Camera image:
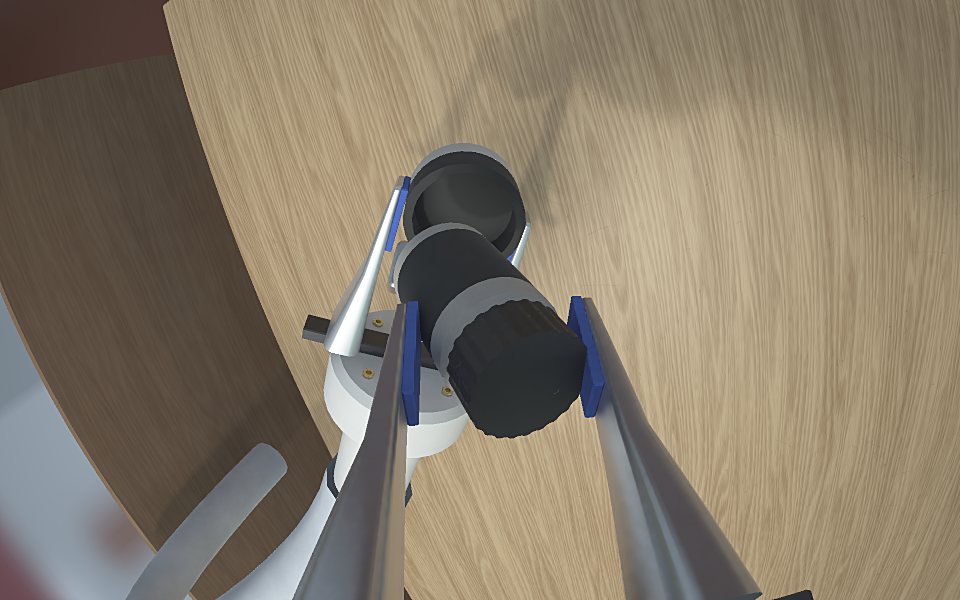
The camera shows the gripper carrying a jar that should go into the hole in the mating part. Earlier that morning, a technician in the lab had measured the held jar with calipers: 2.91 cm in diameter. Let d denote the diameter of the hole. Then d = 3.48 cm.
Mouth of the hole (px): [464, 222]
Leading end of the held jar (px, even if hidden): [442, 268]
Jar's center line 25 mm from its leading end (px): [476, 314]
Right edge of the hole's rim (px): [516, 221]
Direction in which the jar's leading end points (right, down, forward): [-0.38, -0.49, 0.78]

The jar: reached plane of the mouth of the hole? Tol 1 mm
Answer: No
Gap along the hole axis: 31.8 mm
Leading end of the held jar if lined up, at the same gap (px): [467, 270]
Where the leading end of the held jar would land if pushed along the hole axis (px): [443, 220]
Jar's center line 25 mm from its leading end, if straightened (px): [440, 320]

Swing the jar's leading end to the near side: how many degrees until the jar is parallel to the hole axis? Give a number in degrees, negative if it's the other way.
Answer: 1

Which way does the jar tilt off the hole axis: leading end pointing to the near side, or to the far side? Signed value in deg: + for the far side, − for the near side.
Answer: 1

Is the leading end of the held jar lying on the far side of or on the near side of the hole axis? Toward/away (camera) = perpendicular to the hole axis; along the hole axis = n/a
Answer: Near side

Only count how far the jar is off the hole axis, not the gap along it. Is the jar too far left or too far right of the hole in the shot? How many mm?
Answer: Left, 7.0 mm

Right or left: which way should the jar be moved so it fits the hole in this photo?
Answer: right

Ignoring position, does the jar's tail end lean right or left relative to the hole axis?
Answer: Right

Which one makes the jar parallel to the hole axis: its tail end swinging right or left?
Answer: Left
